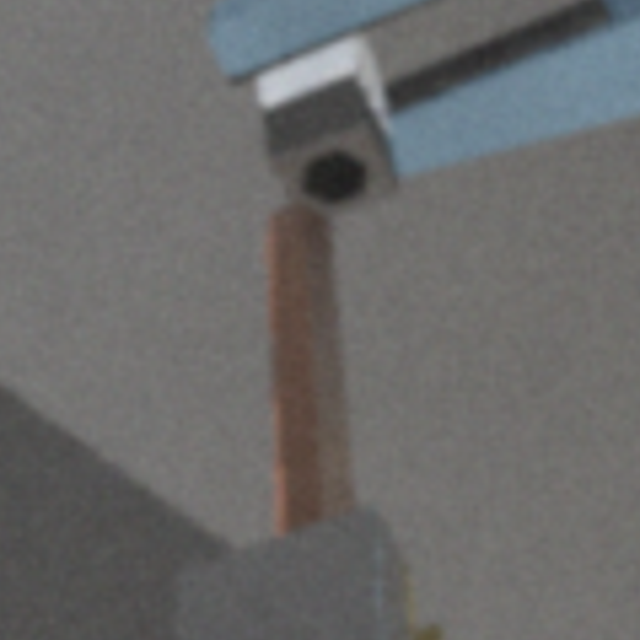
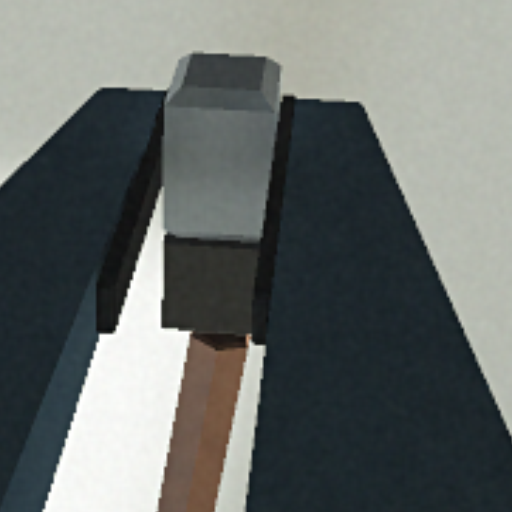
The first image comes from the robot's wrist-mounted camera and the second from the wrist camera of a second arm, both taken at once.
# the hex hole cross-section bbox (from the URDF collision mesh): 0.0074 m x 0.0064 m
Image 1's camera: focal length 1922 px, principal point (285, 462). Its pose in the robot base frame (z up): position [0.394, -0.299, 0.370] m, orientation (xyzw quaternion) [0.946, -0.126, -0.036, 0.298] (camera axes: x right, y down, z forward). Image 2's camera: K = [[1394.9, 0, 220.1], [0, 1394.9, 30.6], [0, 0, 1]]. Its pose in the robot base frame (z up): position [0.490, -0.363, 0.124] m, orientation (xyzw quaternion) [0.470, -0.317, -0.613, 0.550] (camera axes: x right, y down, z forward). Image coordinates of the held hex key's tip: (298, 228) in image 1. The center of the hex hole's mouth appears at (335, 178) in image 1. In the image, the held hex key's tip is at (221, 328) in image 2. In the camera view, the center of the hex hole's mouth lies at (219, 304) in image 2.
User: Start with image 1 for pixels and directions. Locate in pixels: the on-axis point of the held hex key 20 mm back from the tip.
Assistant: (305, 343)

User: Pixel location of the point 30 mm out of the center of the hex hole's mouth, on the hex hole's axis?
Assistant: (365, 384)

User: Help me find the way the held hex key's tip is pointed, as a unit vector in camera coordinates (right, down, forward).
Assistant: [-0.03, -0.62, 0.78]

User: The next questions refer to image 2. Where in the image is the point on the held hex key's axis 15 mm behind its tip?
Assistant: (197, 450)

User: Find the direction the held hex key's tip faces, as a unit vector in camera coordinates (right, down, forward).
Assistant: [0.17, -0.92, -0.36]

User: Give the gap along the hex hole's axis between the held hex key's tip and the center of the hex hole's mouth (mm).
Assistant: 5.6 mm

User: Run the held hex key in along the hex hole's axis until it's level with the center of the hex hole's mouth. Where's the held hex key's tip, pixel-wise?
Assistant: (222, 279)

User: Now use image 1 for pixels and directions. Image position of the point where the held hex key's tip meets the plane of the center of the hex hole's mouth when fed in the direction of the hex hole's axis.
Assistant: (293, 193)

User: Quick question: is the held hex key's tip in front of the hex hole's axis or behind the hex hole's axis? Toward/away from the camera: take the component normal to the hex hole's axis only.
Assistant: behind

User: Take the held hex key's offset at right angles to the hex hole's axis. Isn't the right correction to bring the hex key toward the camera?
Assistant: Yes

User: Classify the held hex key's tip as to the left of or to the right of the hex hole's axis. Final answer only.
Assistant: left

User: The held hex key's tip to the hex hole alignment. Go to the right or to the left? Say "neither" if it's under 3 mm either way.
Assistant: right

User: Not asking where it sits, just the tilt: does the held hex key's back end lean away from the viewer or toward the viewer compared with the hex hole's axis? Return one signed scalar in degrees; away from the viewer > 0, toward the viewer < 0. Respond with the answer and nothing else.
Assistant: -8.1

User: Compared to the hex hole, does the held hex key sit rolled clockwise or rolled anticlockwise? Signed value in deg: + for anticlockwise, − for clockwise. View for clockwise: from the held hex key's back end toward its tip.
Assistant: 0.0

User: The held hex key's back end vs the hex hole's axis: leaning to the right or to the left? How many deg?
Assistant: left, 1.7 degrees

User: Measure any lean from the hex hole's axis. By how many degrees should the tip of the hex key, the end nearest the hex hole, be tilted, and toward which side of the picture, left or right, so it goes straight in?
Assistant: 1.7° to the left

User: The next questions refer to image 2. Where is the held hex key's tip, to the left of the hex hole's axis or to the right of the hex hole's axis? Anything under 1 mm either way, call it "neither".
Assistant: neither

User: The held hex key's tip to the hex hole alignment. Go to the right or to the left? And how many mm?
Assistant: left, 0.3 mm
